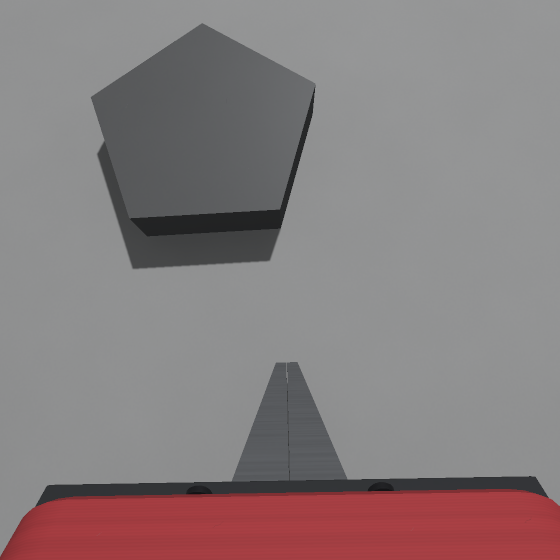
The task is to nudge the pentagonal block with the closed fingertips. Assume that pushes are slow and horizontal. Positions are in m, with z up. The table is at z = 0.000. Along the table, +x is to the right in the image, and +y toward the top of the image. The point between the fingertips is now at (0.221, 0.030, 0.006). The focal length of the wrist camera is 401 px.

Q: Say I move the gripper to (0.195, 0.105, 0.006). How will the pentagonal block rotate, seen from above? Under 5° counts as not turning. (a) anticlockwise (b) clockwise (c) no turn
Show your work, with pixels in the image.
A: The push goes from (286, 369) to (211, 150).
In the image, it goes mostly up.
The center of mass is at (208, 137).
The push's line passes through the center of mass.
Pushing up, through the center of mass, slides it with almost no turn.
Answer: c
